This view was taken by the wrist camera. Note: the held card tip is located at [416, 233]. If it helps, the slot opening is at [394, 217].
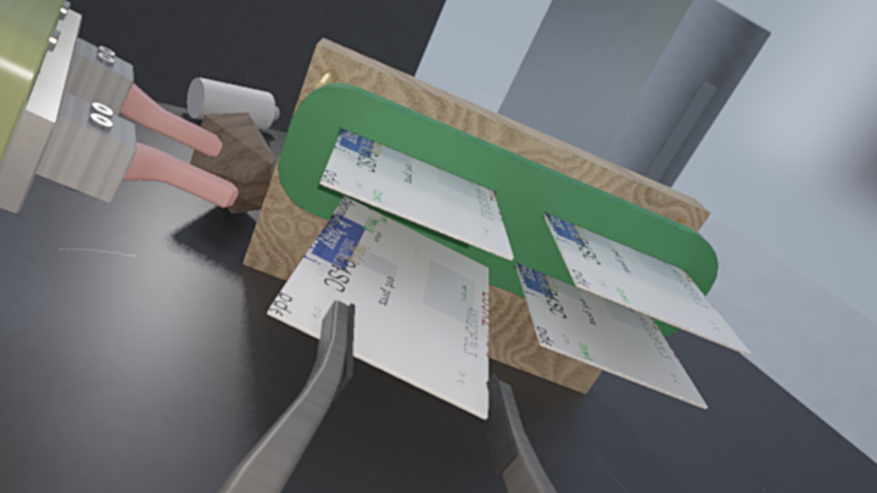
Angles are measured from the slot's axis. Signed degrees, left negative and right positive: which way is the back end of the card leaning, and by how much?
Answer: -6°

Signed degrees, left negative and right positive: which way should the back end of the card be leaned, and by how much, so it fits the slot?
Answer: +6°

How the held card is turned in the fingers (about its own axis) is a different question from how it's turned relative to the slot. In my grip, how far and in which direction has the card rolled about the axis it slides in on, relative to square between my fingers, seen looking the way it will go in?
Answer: 6° counterclockwise

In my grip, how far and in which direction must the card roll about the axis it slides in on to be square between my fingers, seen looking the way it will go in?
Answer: 6° clockwise

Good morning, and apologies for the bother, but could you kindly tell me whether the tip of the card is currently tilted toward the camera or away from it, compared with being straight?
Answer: Away

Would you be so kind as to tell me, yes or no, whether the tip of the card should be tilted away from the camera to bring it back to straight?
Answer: No

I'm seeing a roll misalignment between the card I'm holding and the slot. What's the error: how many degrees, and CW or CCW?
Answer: 3° CW

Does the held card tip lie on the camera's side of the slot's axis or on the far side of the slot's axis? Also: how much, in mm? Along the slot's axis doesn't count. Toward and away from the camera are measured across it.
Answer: 3.3 mm to the far side

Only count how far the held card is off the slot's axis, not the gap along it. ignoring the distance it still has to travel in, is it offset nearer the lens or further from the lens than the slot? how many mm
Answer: further from the lens, 3.3 mm

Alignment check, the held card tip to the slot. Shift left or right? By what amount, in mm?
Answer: 7.7 mm left

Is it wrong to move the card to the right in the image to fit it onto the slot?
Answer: Yes

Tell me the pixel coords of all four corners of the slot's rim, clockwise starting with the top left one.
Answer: [320, 185], [468, 244], [465, 249], [318, 190]

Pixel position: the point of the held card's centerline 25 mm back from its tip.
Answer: [408, 261]

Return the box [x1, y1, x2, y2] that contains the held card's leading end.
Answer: [347, 197, 485, 268]

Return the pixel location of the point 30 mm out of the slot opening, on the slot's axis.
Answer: [391, 253]

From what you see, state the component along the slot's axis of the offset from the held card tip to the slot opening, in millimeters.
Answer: 5.3

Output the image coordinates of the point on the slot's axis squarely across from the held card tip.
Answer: [394, 223]

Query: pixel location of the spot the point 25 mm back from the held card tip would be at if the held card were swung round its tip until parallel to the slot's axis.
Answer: [416, 264]

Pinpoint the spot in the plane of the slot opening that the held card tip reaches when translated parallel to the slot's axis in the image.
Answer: [416, 227]

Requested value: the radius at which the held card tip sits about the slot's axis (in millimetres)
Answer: 8.3
